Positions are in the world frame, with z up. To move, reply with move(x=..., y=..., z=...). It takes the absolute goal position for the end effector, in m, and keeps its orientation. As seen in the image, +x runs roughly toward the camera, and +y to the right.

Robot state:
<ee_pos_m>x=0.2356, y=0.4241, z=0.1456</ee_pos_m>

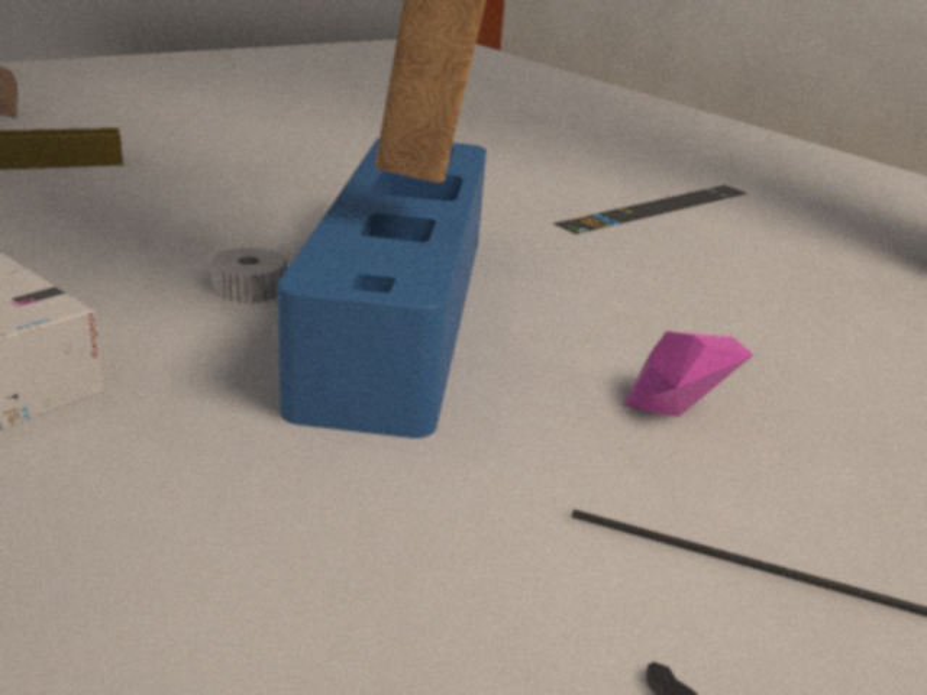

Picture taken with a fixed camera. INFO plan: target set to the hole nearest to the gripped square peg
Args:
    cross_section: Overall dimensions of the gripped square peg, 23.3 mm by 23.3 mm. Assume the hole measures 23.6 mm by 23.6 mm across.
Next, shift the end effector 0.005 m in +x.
move(x=0.2406, y=0.4241, z=0.1456)
